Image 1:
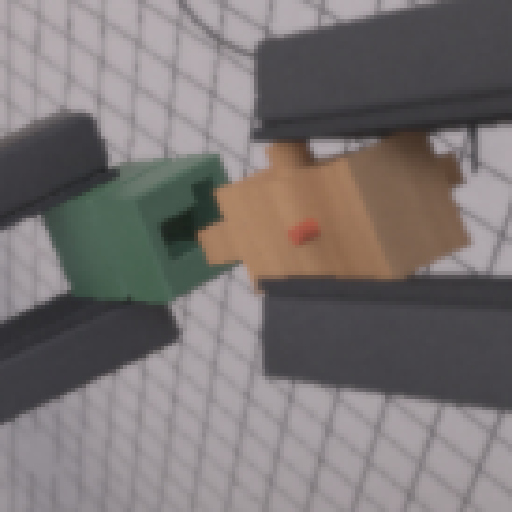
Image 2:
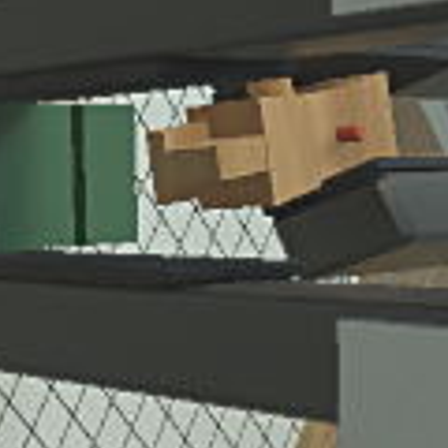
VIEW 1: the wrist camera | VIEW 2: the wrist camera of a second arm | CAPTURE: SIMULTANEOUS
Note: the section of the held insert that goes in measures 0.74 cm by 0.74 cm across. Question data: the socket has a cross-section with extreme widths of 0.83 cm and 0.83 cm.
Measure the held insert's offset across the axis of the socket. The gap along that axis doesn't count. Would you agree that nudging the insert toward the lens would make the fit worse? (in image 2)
Yes
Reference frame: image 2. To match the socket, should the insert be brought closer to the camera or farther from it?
Farther
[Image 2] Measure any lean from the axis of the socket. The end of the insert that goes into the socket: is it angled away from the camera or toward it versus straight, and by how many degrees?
Away from the camera, 4°
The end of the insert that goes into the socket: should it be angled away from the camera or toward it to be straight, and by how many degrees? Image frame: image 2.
Toward the camera, 4°
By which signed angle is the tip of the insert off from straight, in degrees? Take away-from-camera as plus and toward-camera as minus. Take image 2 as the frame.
+4°
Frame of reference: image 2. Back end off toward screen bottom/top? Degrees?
Toward screen top, 7°
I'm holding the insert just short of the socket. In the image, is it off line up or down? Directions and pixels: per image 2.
up
